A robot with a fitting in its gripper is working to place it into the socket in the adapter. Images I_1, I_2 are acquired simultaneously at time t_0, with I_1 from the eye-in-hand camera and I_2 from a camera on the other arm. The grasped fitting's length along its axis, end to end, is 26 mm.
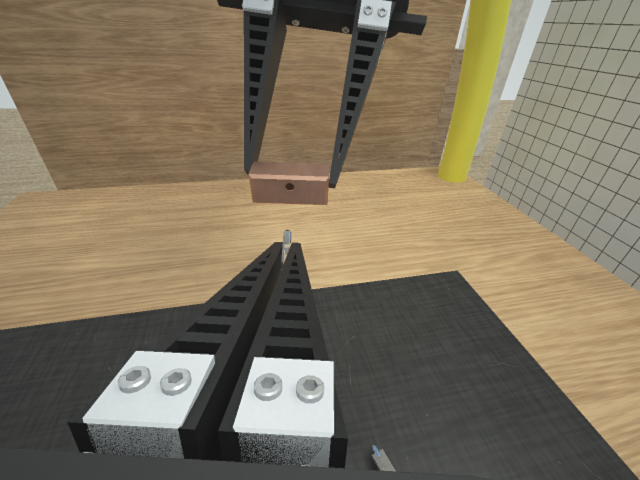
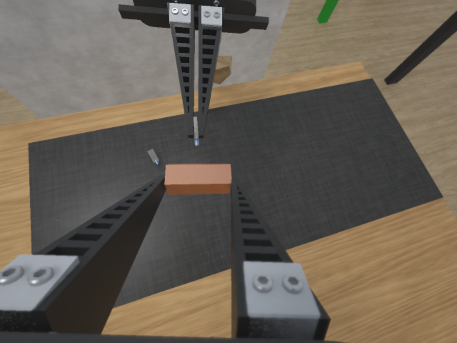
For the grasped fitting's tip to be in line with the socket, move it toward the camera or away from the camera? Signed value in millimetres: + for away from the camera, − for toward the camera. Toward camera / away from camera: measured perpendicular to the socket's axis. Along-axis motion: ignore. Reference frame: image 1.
-11.2
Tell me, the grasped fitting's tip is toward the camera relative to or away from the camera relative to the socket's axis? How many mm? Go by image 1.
Away, 11.2 mm
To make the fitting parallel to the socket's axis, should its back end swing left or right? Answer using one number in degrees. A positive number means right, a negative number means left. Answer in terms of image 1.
-3
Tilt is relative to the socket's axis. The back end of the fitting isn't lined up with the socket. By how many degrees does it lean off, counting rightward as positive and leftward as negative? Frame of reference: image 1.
+3°
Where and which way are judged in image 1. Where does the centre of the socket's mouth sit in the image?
(289, 187)
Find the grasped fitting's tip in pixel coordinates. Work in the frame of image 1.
(287, 231)
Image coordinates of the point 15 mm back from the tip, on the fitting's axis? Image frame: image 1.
(286, 251)
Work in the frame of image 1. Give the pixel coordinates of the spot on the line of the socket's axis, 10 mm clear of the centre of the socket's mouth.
(287, 197)
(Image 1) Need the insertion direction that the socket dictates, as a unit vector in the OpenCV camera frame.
[0.03, -0.67, 0.74]
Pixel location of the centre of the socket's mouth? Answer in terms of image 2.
(198, 166)
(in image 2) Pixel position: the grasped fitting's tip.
(197, 146)
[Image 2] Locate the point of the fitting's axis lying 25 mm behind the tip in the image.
(195, 121)
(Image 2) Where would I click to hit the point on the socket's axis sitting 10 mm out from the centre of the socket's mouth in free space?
(198, 154)
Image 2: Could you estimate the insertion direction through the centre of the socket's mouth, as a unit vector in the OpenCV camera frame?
[0.06, 0.90, -0.43]
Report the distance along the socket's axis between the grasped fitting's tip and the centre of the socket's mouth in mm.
24.7 mm
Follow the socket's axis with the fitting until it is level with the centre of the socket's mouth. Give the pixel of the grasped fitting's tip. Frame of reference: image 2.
(197, 173)
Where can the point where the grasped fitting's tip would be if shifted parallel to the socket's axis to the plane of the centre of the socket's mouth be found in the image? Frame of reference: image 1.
(292, 204)
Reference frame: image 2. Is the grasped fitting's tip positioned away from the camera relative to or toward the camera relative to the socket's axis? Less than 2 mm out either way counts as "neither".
Away
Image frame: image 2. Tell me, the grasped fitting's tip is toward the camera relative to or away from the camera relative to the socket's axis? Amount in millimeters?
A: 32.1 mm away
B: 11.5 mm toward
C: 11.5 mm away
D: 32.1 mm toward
C
